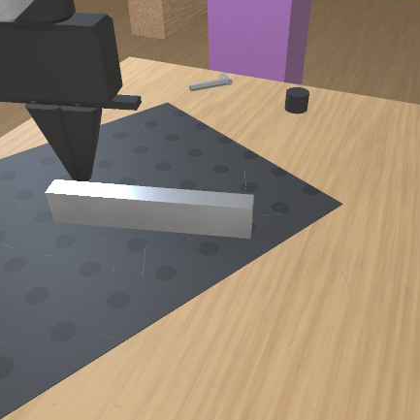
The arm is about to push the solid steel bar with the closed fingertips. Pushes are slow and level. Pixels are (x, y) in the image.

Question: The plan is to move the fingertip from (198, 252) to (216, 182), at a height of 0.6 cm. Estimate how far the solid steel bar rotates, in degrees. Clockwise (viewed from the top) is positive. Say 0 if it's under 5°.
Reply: -45
